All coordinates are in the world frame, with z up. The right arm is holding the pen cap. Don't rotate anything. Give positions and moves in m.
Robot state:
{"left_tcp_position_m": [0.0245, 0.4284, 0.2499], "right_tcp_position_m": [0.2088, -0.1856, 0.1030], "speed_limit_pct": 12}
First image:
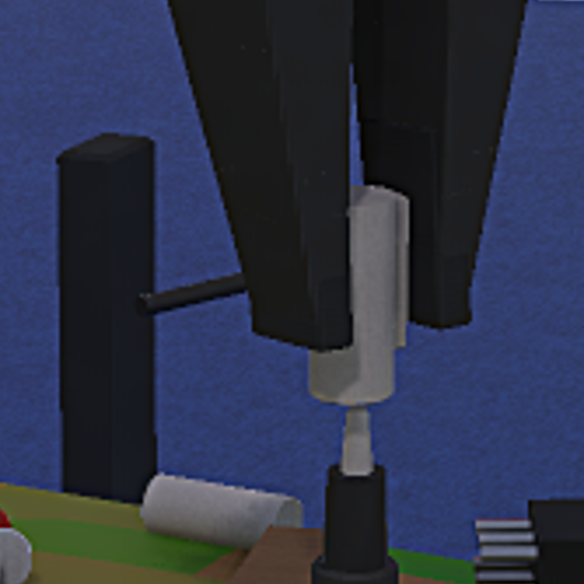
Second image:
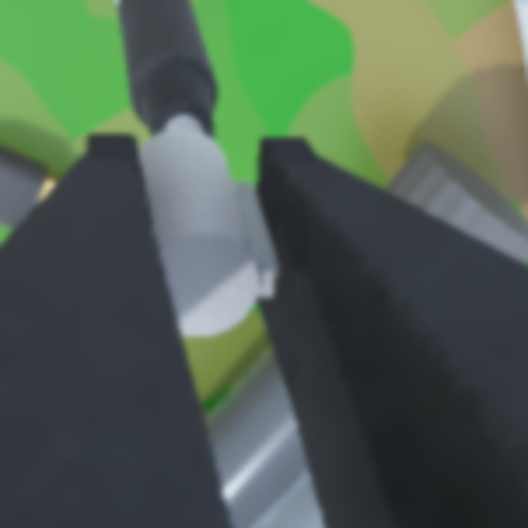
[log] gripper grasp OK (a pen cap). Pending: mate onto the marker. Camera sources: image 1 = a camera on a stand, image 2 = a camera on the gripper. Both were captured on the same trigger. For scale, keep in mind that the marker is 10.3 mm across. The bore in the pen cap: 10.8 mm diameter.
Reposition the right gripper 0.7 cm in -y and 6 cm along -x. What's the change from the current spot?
[-0.0600, -0.0070, 0.0000]
